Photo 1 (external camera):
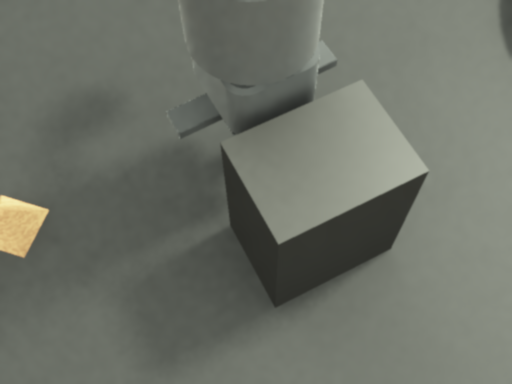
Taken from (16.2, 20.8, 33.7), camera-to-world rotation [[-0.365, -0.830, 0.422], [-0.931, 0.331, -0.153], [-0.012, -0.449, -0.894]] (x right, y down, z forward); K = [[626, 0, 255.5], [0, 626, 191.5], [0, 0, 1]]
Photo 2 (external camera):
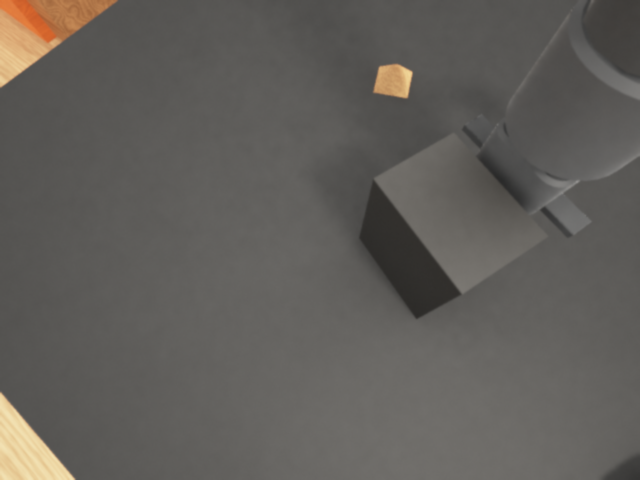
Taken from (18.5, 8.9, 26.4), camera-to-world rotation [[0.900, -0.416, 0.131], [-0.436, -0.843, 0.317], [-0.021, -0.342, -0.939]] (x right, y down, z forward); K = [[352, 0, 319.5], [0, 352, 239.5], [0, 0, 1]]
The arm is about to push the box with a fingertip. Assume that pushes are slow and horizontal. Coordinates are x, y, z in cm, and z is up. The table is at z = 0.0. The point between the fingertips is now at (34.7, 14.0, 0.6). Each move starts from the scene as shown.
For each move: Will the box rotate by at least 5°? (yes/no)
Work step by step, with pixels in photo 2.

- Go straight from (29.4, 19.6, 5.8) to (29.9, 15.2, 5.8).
Center of mass: (432, 237)
Path: (401, 146) to (442, 194)
Looking along the push, its line passes 1.8 cm left of the center of mass.
Pushing on the left turns it clockwise.
Answer: yes

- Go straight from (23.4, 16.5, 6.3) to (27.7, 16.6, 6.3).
Center of mass: (432, 237)
Path: (345, 214) to (403, 187)
Looking along the push, its line passes 3.4 cm left of the center of mass.
Pushing on the left turns it clockwise.
Answer: yes
